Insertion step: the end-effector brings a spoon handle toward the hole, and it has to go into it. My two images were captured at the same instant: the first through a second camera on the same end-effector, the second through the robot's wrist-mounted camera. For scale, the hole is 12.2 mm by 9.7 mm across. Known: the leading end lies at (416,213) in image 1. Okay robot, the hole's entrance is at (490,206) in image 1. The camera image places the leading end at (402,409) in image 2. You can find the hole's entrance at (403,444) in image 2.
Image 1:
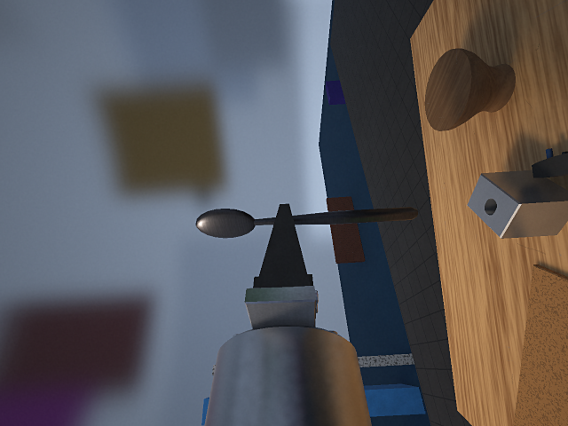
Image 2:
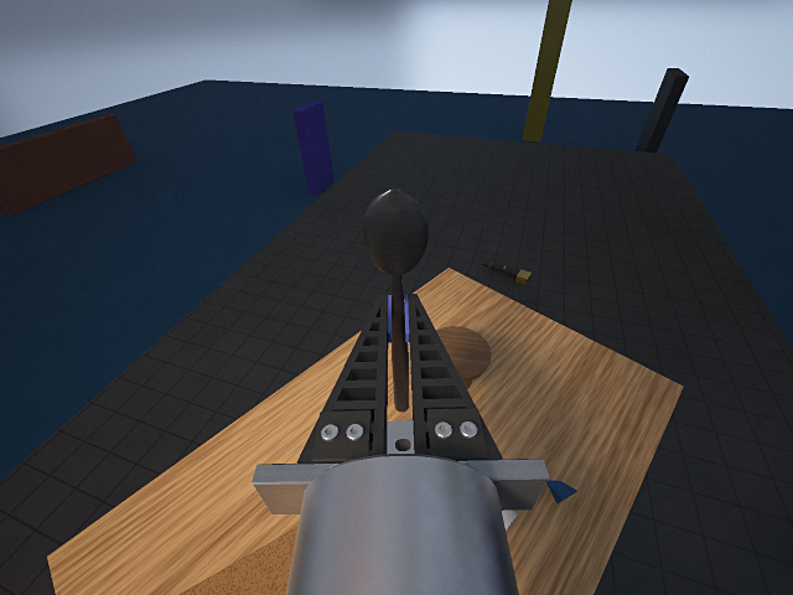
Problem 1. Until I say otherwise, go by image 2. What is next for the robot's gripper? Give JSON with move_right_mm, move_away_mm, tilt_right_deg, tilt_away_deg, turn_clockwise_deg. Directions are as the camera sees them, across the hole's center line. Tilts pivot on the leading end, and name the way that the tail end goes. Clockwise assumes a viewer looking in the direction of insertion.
{"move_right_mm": -0.1, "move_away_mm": 1.9, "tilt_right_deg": 0, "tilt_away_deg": -1, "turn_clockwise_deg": -3}
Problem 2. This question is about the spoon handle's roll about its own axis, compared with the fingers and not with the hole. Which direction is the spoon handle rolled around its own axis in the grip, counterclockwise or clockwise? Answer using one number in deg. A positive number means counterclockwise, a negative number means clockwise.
0
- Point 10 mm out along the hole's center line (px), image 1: (475,207)
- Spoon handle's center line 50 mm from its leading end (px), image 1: (343,217)
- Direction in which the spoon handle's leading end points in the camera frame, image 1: [1.00, -0.06, -0.02]
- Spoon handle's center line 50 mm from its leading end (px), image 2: (400,360)
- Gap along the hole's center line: 52 mm
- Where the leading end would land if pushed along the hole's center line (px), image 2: (403,447)
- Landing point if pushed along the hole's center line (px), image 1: (492,208)
